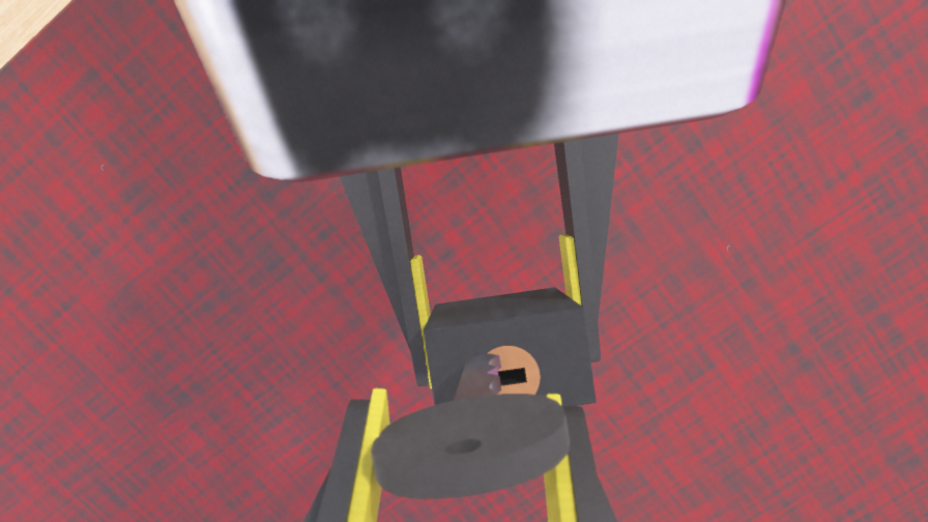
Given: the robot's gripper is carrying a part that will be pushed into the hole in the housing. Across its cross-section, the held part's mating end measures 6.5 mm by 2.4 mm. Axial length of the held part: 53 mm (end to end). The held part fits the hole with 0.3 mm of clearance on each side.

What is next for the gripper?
Tilt the part's tail end 4° right, pivoting on its tip. Move the part 4.4 mm right and 4.1 mm down in the image. Then push it straight in.
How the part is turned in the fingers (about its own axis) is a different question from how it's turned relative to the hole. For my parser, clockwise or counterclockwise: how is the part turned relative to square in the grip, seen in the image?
counterclockwise
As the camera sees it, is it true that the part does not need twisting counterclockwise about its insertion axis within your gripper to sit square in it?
Yes
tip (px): (485, 360)
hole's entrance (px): (507, 377)
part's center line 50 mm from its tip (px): (465, 469)
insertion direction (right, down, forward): [0.01, -0.07, 1.00]
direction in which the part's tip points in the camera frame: [0.08, -0.07, 0.99]
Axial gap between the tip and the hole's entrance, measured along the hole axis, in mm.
Can't tell exactly when looking along the axis: about 0 to 7 mm. A side view would help.
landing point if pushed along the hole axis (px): (485, 356)
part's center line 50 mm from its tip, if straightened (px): (497, 469)
